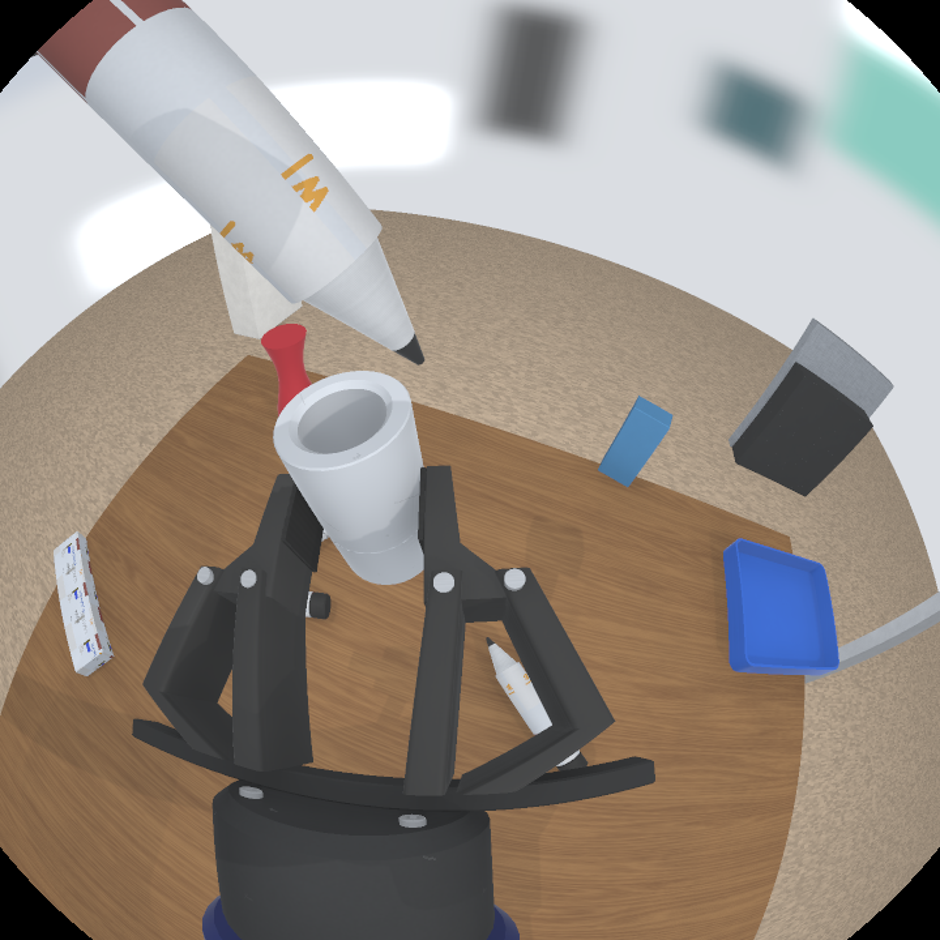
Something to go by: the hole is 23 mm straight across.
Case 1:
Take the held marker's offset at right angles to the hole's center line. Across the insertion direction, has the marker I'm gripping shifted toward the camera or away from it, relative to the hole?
It has shifted toward the camera.
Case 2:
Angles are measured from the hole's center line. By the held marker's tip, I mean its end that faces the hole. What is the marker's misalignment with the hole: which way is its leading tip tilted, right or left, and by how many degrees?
Right, 27 degrees
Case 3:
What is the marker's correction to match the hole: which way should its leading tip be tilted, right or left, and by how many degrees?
Left, 27 degrees
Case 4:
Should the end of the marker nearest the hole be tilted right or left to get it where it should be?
left
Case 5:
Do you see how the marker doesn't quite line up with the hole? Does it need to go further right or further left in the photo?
It needs to go further left.
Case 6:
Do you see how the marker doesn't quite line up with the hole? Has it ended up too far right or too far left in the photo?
It's ended up too far right.
